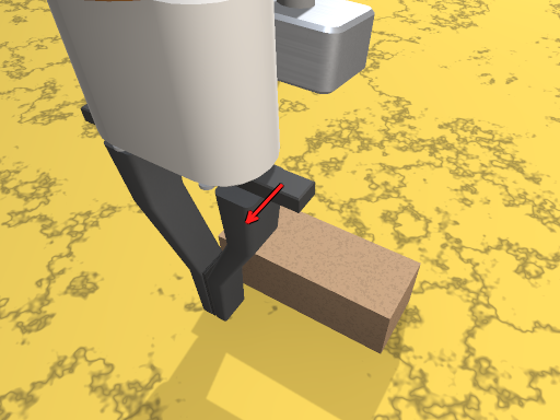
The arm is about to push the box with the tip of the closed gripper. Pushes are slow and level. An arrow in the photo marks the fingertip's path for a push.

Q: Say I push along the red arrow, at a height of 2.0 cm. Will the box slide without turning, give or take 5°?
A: No
